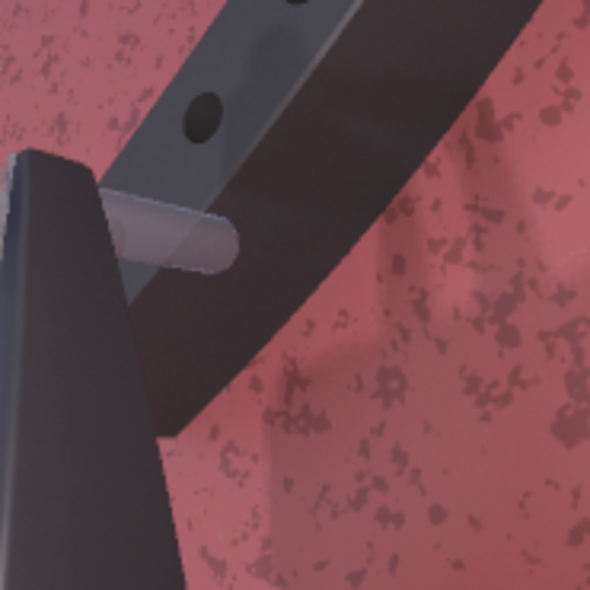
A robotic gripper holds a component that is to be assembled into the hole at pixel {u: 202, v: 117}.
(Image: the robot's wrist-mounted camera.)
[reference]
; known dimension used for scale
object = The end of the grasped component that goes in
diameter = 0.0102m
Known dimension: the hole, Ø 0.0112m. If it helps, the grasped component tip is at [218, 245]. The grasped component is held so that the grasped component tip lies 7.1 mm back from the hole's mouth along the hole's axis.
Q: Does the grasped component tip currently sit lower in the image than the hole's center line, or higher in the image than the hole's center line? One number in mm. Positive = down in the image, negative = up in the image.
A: 21.8

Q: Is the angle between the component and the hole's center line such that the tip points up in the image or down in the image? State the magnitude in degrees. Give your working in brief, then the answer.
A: Tip at [218, 245]
20 mm back along its center line: [139, 229]
If it were straight, that would be at [138, 221]
The difference has a component of 6.8 px down in the image
At about 6.14 px/mm, that's 6.8 / 6.14 = 1.1 mm
Its tail end leans asin(1.1 / 20) = 3° that way, so its tip points up in the image
Answer: 3° up

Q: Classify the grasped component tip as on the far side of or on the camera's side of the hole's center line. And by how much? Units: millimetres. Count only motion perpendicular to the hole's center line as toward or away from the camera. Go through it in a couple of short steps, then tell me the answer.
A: Tip at [218, 245], hole at [202, 117]
Gap along the axis ≈ 7.1 mm
Pushed straight in, it lands at [243, 253]
Its miss has a component of 86.2 px towards the camera
Scale that way ≈ 3.66 px/mm
Offset = 86.2 / 3.66 = 23.6 mm
Answer: 23.6 mm to the camera's side
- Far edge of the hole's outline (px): [185, 112]
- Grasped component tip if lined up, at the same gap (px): [178, 107]
